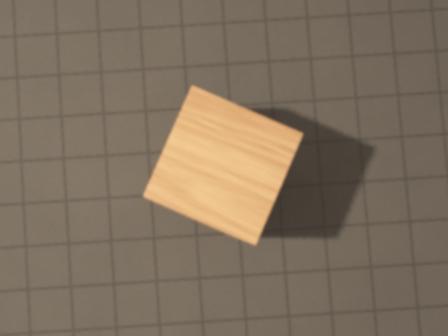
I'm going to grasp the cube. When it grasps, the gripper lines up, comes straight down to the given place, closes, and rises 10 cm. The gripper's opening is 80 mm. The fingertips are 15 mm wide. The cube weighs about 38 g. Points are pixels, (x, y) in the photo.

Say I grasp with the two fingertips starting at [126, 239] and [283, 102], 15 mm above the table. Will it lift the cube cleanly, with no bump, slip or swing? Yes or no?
Yes
